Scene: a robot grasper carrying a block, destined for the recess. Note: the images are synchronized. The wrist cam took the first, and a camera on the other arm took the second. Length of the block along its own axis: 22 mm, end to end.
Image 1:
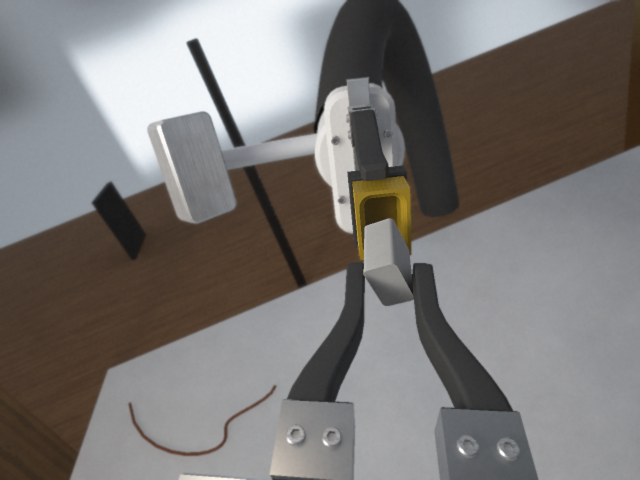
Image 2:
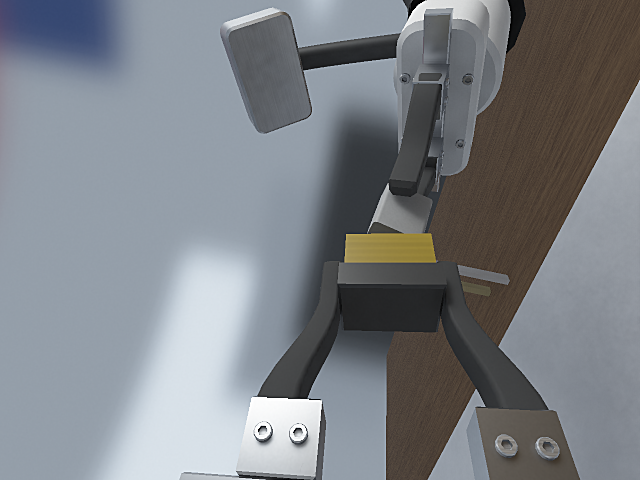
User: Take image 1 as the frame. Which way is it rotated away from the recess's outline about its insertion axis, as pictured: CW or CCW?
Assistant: CCW
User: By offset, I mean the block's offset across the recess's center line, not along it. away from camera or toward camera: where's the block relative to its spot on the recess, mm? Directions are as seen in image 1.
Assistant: away from camera, 2.3 mm
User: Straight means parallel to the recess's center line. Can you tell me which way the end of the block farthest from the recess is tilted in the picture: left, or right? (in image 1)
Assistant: Left
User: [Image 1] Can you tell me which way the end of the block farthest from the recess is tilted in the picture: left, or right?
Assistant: Left
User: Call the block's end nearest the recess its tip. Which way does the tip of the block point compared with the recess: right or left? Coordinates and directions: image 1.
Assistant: Right
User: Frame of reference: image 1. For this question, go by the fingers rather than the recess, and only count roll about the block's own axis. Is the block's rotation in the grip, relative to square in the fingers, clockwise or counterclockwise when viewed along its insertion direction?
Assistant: Counterclockwise
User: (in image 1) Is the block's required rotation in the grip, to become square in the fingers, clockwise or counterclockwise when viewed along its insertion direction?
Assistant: Clockwise
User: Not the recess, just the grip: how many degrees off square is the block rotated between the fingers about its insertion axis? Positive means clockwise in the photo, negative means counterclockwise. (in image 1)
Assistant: -22.8°
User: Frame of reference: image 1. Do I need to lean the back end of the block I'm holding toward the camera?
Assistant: Yes.
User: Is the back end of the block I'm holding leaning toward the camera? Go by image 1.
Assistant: No.
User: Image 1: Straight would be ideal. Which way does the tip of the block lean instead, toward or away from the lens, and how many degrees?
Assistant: Toward the lens, 14.3°
